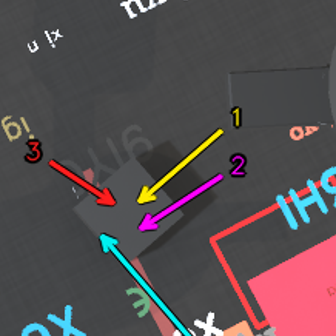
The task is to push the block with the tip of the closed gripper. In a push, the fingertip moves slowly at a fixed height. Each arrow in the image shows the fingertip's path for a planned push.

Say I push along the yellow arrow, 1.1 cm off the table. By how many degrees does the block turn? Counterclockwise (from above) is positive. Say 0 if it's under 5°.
0
